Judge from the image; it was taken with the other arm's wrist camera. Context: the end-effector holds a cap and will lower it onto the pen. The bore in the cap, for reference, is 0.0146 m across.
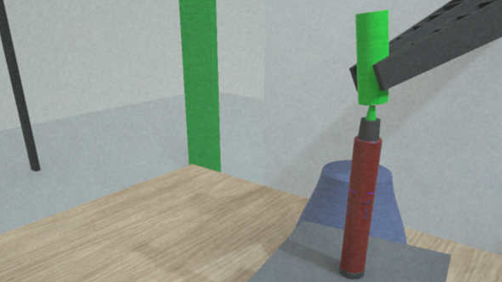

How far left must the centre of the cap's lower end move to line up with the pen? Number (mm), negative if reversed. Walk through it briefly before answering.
Leading end at [373, 102], pen at [372, 106]
Gap along the axis ≈ 1.7 mm
Pushed straight on, it lands at [372, 105]
Its miss has a component of 0.5 px right
Scale that way ≈ 1.68 px/mm
Offset = 0.5 / 1.68 = 0.3 mm
=> 0.3

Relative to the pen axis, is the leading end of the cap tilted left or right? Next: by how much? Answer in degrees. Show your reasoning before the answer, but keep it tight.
Leading end at [373, 102]
50 mm back along its center line: [371, 14]
If it were straight, that would be at [384, 13]
The difference has a component of 12.5 px left
At about 1.82 px/mm, that's 12.5 / 1.82 = 6.9 mm
Its upper end leans asin(6.9 / 50) = 8° that way, so its leading end points right
=> right, 8°
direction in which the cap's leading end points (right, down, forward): [0.13, 0.92, 0.38]
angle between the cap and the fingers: 74°
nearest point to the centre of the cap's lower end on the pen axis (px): [372, 103]
